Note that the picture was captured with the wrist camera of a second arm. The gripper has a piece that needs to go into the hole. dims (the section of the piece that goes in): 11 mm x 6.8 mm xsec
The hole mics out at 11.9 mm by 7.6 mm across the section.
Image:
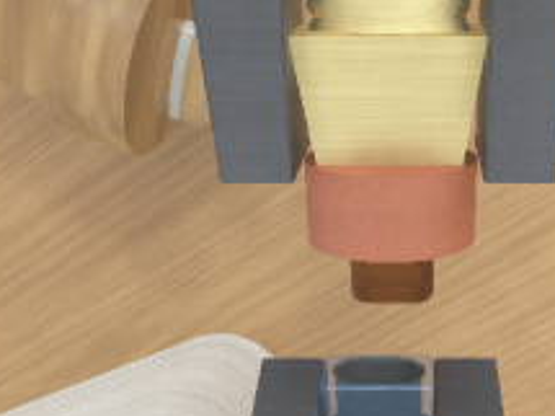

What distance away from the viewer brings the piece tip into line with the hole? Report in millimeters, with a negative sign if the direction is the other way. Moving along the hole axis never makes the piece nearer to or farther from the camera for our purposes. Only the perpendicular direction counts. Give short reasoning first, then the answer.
Leading end at (392, 295), hole at (378, 370)
Gap along the axis ≈ 9.7 mm
Pushed straight in, it lands at (393, 360)
Its miss has a component of 9.1 px away from the viewer
Scale that way ≈ 3.13 px/mm
Offset = 9.1 / 3.13 = 2.9 mm
Final answer: -2.9
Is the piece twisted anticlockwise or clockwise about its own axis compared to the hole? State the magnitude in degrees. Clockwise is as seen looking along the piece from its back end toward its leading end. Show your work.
Across its leading end, its midline runs from (354, 295) to (431, 295)
Matched to the hole, that would run from (354, 295) to (431, 295)
So it's rolled about 0°
Final answer: 0°
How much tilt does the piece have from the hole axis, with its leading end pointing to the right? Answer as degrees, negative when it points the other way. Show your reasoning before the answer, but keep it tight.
Leading end at (392, 295)
30 mm back along its center line: (389, 58)
If it were straight, that would be at (389, 58)
The difference has a component of 0.0 px to the right
At about 8.39 px/mm, that's 0.0 / 8.39 = 0.0 mm
Its back end leans asin(0.0 / 30) = 0° that way
Final answer: 0
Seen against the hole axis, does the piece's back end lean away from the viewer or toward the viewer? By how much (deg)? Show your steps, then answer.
If it were straight, the piece would be seen about 69° from end-on
It's seen about 69° from end-on
Its back end leans 69 - 69 = 0°
Final answer: 0°
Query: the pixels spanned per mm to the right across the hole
7.3
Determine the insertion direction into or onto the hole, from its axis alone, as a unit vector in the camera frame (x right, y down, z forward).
[0.00, 0.87, 0.49]
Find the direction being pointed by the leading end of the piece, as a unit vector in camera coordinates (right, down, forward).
[0.00, 0.87, 0.49]
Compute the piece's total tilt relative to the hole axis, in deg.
0°
